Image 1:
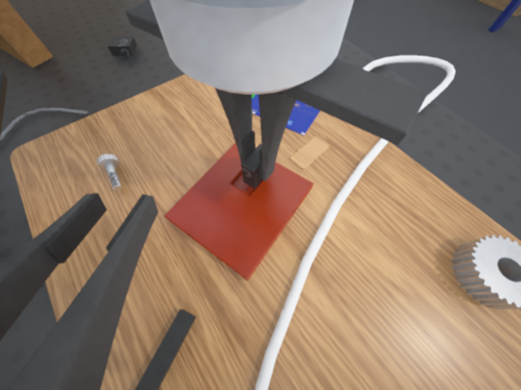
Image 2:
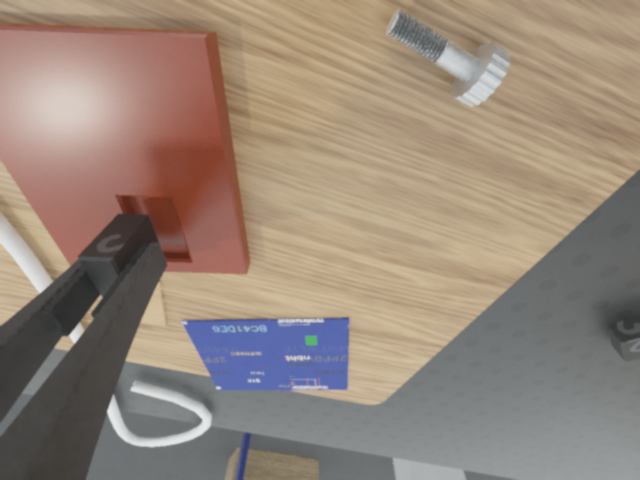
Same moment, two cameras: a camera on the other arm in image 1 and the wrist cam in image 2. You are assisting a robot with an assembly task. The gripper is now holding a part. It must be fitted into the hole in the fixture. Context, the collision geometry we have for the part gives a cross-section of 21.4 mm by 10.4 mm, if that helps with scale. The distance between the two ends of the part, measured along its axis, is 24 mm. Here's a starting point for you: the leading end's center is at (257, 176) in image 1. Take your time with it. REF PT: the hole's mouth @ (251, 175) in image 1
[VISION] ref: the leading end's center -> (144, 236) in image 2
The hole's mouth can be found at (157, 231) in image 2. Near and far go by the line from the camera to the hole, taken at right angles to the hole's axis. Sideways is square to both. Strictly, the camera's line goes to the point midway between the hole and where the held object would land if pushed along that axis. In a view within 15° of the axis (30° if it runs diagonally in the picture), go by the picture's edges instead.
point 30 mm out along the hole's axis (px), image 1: (249, 150)
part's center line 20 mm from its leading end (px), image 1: (257, 160)
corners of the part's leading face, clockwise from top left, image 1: (260, 164), (269, 169), (254, 188), (245, 182)
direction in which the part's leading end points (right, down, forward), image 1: [0.01, 0.46, 0.89]
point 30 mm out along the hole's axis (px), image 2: (113, 292)
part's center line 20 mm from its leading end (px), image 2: (115, 275)
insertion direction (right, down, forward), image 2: [0.02, -0.63, 0.78]
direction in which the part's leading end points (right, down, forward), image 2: [0.02, -0.63, 0.78]
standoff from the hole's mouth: 1.4 mm
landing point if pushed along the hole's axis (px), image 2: (146, 234)
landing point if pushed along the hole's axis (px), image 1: (257, 177)

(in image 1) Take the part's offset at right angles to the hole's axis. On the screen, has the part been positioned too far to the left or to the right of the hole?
It has been positioned too far to the right.

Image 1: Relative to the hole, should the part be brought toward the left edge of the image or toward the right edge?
It should be brought toward the left edge.

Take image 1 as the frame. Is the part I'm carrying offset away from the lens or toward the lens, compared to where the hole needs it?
It's offset toward the lens.

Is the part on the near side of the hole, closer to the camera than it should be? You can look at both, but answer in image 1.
Yes

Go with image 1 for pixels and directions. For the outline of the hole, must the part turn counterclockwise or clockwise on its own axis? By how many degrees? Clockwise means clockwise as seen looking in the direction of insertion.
0°

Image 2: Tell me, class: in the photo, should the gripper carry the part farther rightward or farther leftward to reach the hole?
It should carry it farther rightward.

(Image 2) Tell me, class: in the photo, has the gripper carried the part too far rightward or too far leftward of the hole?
It has carried it too far leftward.
